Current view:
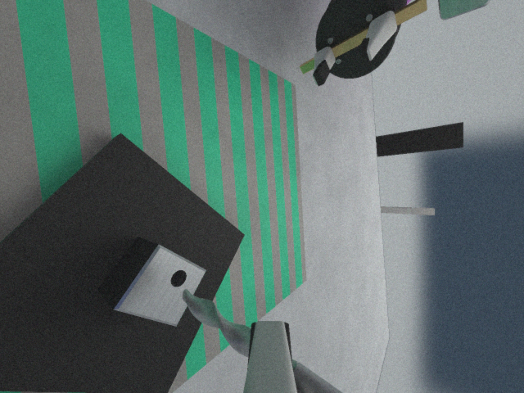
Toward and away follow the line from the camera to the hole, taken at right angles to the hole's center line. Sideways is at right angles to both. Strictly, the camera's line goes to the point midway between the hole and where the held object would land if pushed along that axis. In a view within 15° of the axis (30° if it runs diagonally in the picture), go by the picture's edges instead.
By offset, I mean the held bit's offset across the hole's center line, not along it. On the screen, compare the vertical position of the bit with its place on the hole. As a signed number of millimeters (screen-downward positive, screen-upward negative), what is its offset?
+4.4 mm
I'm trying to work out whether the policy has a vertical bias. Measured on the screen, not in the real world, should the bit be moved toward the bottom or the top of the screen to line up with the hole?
Top
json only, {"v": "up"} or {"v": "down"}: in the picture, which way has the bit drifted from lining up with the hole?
{"v": "down"}
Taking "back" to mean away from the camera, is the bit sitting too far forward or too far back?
too far forward
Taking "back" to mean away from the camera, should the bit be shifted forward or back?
back
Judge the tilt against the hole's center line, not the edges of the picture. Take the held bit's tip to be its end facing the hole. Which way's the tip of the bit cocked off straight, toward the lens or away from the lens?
Toward
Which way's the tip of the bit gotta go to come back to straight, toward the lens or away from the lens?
Away
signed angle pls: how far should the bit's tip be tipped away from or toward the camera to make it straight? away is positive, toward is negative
+14°
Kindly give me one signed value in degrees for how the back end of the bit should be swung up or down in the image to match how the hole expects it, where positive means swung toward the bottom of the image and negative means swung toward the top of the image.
-4°
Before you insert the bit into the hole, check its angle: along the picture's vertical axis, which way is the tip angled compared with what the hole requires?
Up
